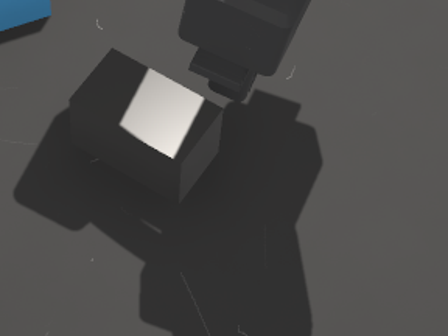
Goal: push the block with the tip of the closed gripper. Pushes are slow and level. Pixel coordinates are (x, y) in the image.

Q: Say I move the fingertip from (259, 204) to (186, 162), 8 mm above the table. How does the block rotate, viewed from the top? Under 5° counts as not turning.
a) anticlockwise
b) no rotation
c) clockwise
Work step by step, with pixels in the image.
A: In the image, it goes mostly left.
The center of mass is at (145, 126). Projected to the push's height, it's at (145, 139).
The push's line passes through the center of mass.
Pushing left, through the center of mass, slides it with almost no turn.
Answer: b
